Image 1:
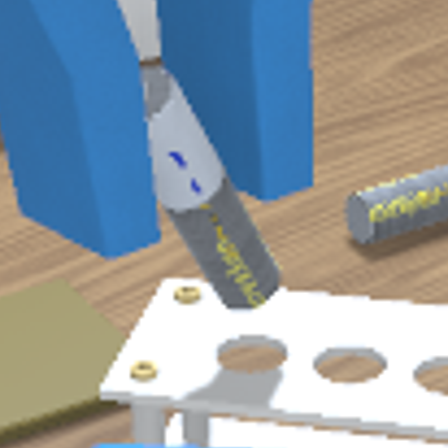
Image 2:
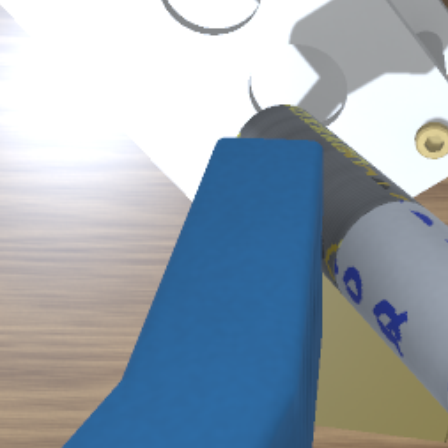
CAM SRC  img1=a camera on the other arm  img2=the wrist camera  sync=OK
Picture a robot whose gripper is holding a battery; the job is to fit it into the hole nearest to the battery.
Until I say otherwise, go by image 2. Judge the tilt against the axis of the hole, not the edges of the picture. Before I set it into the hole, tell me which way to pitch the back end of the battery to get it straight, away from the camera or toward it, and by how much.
Away from the camera by 11.6°

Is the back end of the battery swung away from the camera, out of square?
No

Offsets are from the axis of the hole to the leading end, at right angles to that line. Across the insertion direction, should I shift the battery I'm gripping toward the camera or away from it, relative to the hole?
I should shift it toward the camera.

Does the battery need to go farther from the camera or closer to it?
Closer to the camera, by 2.0 mm.

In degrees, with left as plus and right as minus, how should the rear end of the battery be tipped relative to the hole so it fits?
+26.5°

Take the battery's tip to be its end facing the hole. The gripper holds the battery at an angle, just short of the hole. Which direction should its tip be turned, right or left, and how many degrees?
Right, 26.5 degrees

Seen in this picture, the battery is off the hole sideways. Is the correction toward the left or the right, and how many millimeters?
Toward the right, 1.1 mm

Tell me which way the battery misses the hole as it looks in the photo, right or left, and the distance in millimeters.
Left, 1.1 millimeters
